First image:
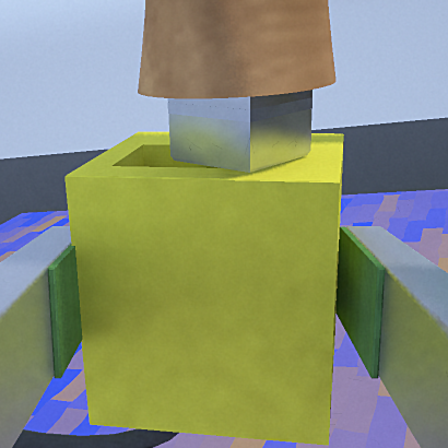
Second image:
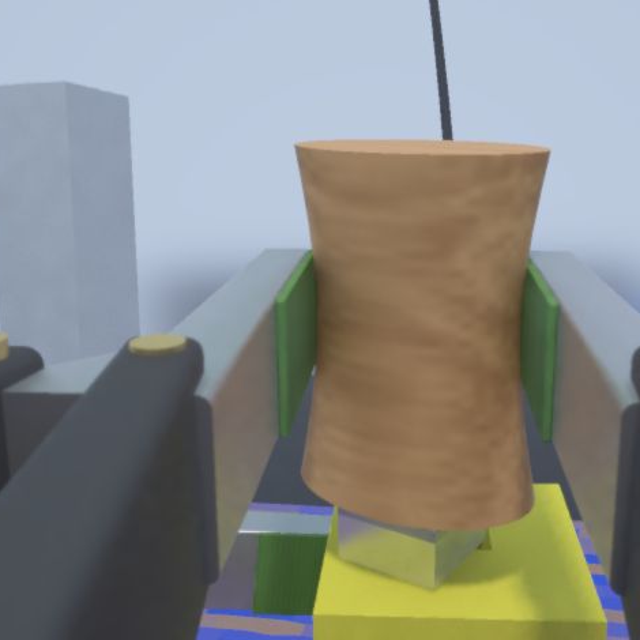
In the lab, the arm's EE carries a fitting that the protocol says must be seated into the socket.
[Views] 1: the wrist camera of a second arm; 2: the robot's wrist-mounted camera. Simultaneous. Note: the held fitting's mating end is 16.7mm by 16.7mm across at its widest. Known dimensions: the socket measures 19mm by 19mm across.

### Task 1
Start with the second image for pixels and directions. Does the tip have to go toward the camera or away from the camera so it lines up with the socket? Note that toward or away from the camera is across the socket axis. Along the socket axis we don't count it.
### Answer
Away

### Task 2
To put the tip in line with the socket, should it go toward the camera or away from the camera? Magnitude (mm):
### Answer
Away, 11.1 mm
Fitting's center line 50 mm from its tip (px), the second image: [416, 234]
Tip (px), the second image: [412, 551]
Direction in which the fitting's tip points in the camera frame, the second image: [0.00, 0.97, 0.23]
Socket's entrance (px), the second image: [430, 519]
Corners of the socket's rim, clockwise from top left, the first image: [111, 166], [143, 144], [242, 145], [225, 168]

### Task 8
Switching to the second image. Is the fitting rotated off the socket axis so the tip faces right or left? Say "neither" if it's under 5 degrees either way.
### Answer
neither

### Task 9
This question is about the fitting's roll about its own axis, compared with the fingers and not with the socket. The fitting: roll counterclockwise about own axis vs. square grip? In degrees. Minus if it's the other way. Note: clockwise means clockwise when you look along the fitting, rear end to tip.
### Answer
-30
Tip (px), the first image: [241, 157]

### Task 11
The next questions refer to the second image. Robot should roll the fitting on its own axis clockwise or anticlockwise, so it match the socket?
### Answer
anticlockwise

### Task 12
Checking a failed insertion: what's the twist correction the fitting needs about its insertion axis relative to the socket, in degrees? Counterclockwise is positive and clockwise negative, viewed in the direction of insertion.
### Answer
30°
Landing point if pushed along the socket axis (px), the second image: [412, 553]
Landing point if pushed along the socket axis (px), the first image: [241, 159]
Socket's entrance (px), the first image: [180, 155]

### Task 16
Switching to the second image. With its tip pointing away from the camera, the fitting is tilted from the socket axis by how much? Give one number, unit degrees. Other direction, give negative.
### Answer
0
